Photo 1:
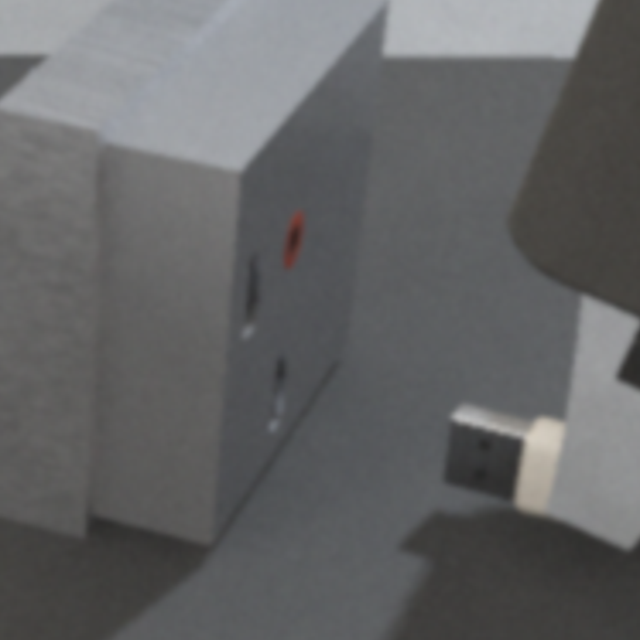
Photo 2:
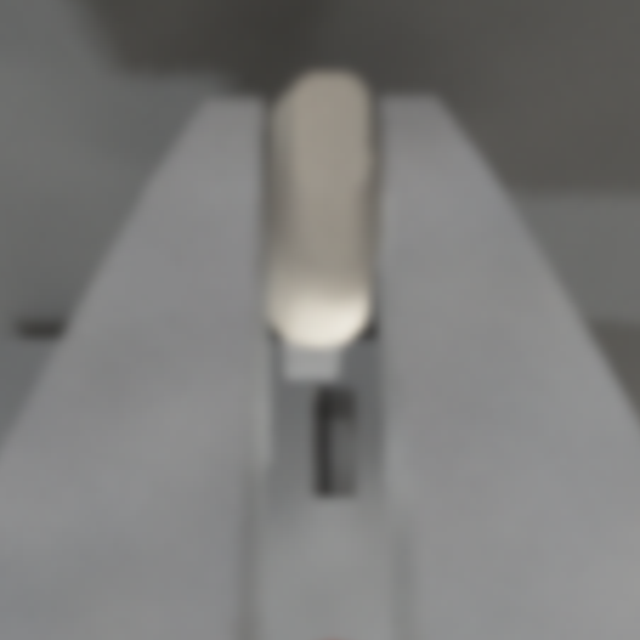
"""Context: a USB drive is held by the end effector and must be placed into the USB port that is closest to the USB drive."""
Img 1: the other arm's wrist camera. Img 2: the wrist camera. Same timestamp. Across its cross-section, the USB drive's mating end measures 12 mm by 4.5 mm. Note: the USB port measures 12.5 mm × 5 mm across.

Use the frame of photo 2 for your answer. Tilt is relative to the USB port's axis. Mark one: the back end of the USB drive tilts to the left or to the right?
right
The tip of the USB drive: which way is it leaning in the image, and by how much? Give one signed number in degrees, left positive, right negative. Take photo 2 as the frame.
3°
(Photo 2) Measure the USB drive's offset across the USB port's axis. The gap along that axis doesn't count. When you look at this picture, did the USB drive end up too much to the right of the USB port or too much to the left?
left
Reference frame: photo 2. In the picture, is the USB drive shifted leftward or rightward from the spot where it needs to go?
It's shifted leftward.
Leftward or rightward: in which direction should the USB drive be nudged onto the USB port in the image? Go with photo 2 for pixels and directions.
Rightward
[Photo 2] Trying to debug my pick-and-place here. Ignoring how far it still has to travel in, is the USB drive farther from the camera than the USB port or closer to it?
Farther
